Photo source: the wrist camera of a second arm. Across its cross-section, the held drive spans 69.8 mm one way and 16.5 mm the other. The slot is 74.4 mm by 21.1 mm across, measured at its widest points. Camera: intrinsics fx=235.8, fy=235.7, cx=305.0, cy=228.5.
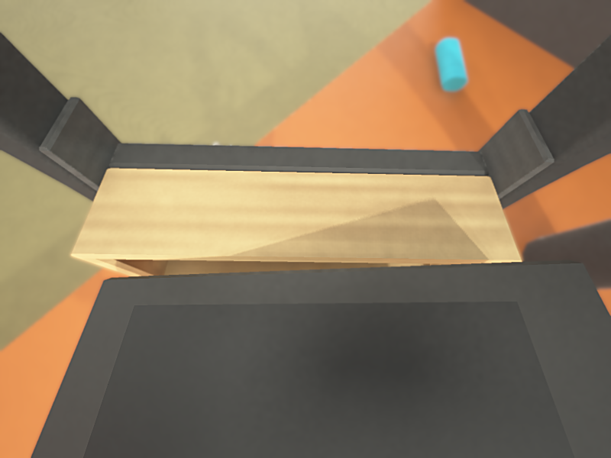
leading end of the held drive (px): (308, 282)
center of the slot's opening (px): (300, 275)
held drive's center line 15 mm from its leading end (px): (306, 381)
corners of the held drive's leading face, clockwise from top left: (111, 277), (569, 259), (503, 287), (171, 294)
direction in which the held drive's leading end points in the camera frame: [0.02, -0.89, 0.45]
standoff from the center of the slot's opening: 4.0 mm
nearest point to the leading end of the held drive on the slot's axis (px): (299, 293)
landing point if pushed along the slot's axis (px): (308, 260)
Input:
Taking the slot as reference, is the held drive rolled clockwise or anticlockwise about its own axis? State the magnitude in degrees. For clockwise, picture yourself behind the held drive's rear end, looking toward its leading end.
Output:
13 degrees anticlockwise
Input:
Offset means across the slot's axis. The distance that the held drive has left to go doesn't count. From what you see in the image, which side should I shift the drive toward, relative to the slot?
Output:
The left
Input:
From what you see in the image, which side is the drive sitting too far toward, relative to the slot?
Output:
The right
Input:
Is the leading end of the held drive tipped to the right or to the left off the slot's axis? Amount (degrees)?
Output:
1 degree right
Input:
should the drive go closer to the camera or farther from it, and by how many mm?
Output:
farther from the camera, 12.1 mm
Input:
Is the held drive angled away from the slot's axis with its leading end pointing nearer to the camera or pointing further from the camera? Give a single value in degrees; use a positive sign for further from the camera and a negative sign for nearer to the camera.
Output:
+3
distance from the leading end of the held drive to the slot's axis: 12.2 mm
